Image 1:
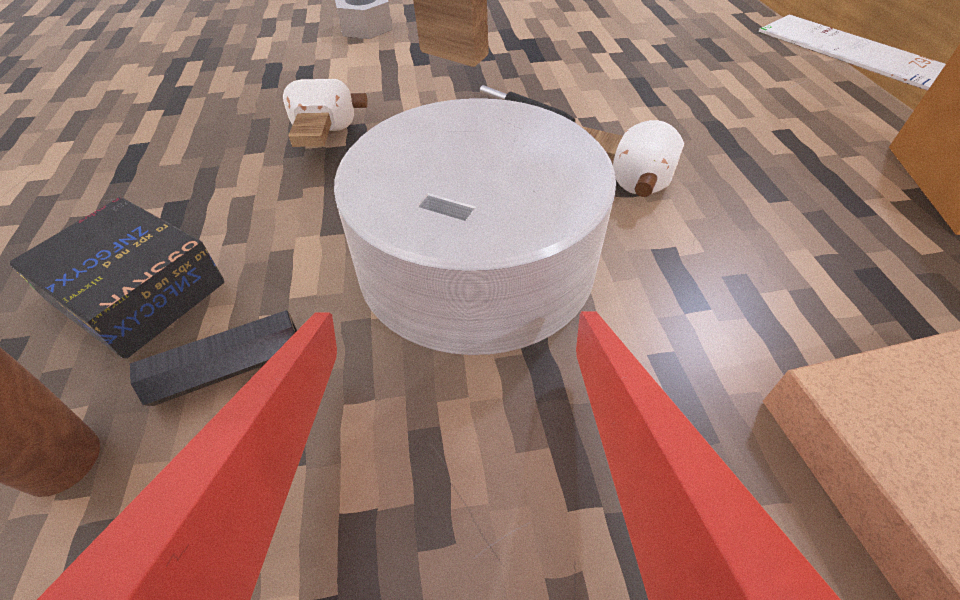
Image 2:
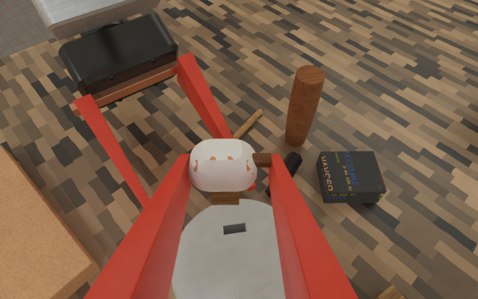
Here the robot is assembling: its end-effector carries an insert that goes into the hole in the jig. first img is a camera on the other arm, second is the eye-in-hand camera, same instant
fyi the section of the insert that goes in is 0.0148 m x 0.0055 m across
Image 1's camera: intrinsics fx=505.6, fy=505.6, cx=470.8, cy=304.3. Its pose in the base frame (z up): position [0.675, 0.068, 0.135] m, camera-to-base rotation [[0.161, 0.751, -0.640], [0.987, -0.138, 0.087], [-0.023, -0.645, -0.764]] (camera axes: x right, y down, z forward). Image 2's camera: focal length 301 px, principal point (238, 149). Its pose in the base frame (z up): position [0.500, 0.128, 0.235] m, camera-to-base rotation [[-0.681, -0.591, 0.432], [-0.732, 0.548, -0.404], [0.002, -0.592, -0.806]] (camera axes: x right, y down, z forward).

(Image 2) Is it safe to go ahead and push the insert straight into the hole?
Not yet. Swing the insert's top 5° toward the camera, pivoting on its bottom. Twist it 8° counterclockwise, as seen from its top. Shift the insert 4.5 mm right and 1.3 mm away from the camera. Then slide it straight in.

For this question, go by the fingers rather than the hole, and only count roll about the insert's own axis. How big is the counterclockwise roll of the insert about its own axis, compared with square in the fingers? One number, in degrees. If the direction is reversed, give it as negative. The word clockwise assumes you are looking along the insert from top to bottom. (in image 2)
0
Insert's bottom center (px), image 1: (454, 54)
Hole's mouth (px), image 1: (446, 206)
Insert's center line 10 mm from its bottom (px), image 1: (450, 6)
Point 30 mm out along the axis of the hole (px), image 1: (438, 109)
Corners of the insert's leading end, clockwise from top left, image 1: (422, 52), (435, 41), (486, 55), (474, 67)
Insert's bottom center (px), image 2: (225, 200)
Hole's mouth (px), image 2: (234, 228)
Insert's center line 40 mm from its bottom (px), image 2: (222, 154)
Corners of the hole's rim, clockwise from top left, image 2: (222, 225), (245, 222), (246, 231), (223, 234)
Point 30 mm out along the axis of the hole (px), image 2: (234, 209)
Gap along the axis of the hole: 43.8 mm
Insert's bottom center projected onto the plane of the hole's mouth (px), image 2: (228, 230)
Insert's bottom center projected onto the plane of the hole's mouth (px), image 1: (461, 208)
